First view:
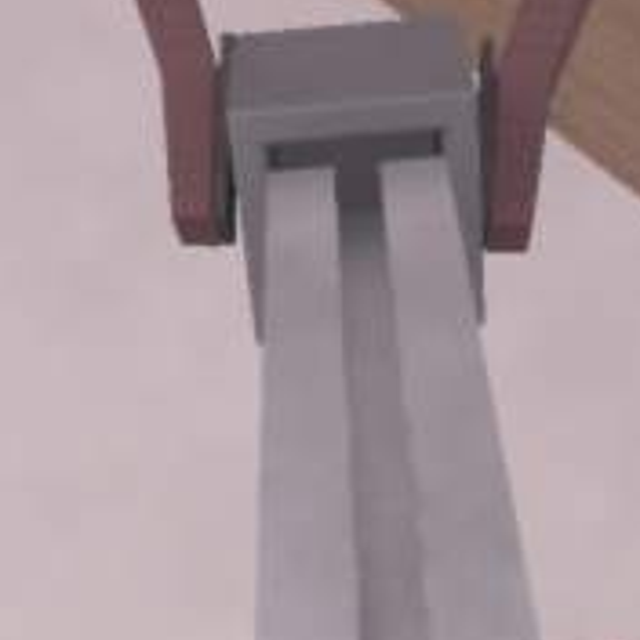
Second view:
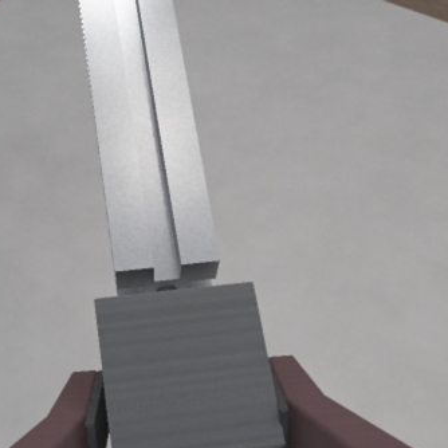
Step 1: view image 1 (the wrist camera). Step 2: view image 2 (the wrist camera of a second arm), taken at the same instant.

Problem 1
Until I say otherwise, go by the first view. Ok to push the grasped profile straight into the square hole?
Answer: Yes. It's lined up and straight, so slide it straight in.
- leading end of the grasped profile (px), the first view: (363, 249)
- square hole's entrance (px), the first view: (361, 225)
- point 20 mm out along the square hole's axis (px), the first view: (367, 296)
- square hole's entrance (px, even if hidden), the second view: (171, 321)
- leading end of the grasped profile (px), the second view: (166, 290)
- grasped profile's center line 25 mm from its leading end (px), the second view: (150, 185)
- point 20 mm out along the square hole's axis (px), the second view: (157, 234)
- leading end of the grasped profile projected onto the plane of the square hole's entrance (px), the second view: (171, 321)
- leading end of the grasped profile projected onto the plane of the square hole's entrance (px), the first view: (361, 225)
